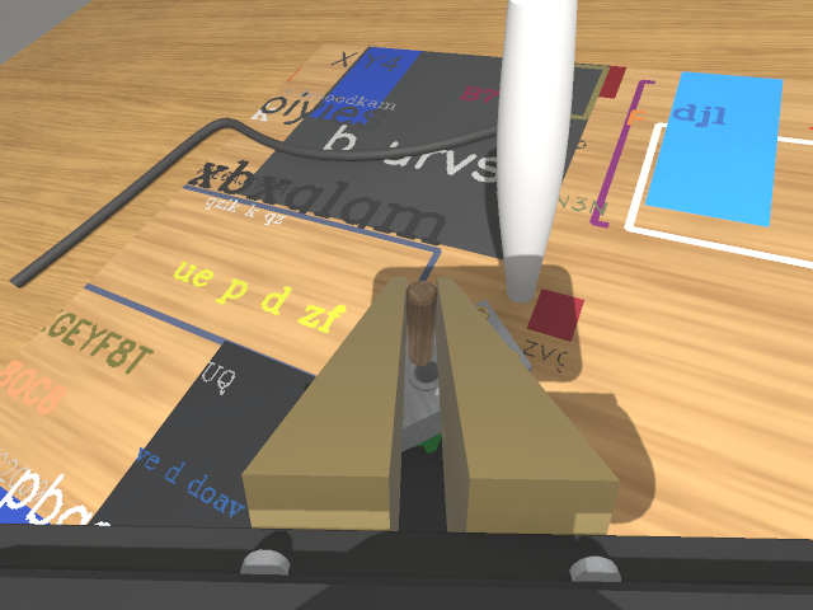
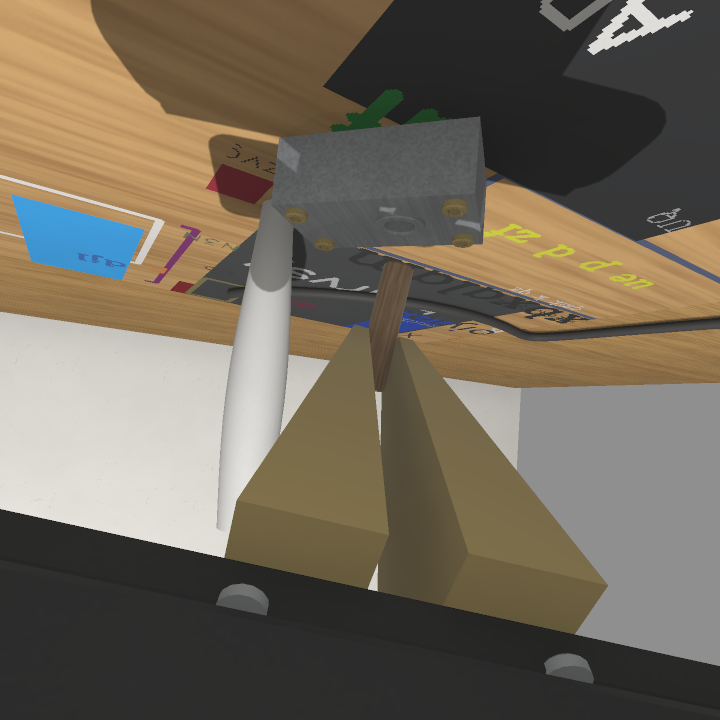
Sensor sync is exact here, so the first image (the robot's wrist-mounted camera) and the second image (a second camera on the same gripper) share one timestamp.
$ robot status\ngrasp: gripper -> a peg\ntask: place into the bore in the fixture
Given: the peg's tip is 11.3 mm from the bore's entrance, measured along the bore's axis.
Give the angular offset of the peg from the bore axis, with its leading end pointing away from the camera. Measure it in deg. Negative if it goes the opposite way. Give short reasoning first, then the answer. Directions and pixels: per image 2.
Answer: If it were straight, the peg would be seen about 71° from end-on
It's seen about 71° from end-on
Its rear end leans 71 - 71 = 0°
Final answer: 0
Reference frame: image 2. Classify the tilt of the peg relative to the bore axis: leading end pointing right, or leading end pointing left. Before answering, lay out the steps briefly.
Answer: Leading end at (399, 266)
30 mm back along its center line: (374, 366)
If it were straight, that would be at (390, 368)
The difference has a component of 15.7 px left
At about 3.57 px/mm, that's 15.7 / 3.57 = 4.4 mm
Its rear end leans asin(4.4 / 30) = 8° that way, so its leading end points right
Final answer: right
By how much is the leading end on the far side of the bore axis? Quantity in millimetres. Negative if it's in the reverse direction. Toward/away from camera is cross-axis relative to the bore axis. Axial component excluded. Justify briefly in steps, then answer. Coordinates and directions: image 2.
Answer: Image 2: leading end at (399, 266), bore at (399, 227)
Image 1: leading end at (420, 355), bore at (426, 370)
Let g be the gap along the axis, d the offset away from image 2's camera, and s the offset to the right in image 2
s ≈ 0.9 mm
In image 2 it looks 10.6 mm out along the axis: 0.92 g + 0.39 d = 10.6
In image 1 it looks 5.6 mm out along the axis: 0.46 g + 0.89 d + 0.06 s = 5.6
Solving: g = 11.4 mm, d = 0.4 mm
Final answer: 0.4
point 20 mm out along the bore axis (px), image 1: (419, 343)
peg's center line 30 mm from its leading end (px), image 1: (421, 305)
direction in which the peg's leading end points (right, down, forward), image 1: [0.01, 0.58, 0.82]
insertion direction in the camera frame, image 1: [0.16, 0.56, 0.81]
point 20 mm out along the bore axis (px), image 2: (393, 294)
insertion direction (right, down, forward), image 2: [0.09, -0.99, 0.12]
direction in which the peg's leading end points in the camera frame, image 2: [0.24, -0.96, 0.13]
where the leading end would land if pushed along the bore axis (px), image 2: (402, 228)
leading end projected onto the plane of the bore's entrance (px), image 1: (424, 370)
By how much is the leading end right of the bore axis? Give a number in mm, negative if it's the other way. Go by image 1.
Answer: -0.8
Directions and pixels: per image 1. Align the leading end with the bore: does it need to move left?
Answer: no
